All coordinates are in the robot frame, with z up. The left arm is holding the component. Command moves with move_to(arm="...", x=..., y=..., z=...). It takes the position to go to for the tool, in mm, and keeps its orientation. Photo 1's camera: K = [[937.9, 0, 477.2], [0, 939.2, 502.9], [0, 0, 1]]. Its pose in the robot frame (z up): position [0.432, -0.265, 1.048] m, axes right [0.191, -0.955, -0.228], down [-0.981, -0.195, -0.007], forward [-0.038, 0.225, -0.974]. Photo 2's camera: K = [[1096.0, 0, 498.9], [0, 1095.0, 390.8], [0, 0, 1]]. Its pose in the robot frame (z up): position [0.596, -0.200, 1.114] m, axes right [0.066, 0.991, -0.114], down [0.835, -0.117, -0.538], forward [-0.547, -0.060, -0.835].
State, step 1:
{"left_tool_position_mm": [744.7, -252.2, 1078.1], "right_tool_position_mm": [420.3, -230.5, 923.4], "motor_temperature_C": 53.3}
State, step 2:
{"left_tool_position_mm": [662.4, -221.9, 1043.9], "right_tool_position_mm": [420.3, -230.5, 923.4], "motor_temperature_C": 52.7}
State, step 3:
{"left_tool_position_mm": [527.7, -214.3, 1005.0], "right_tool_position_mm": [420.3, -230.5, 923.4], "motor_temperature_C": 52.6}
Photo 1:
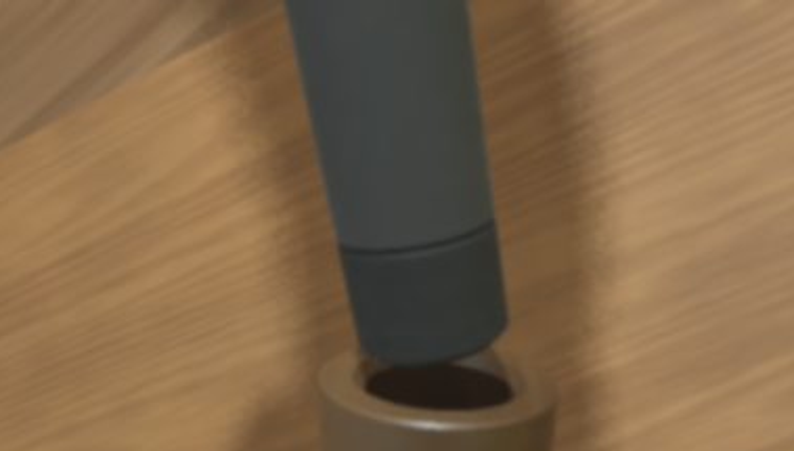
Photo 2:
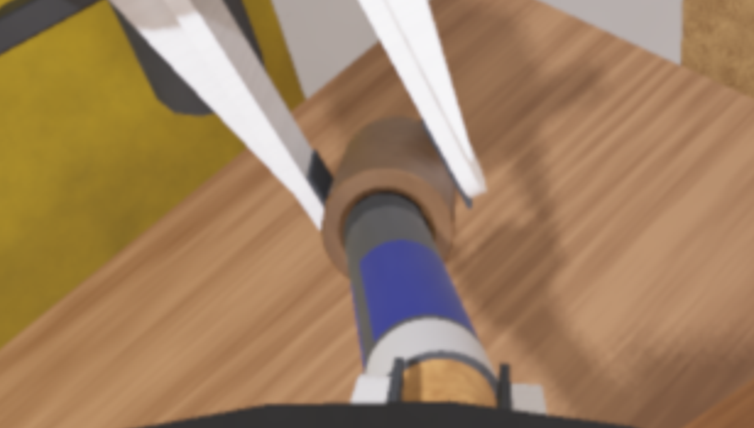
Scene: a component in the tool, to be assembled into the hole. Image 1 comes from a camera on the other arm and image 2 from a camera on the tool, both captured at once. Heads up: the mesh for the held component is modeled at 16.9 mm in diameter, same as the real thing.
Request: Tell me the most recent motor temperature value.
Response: 52.6 C
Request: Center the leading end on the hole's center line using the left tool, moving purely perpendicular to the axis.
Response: move_to(arm="left", x=528.5, y=-214.6, z=1003.4)
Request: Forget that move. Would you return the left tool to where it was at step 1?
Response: move_to(arm="left", x=744.7, y=-252.2, z=1078.1)
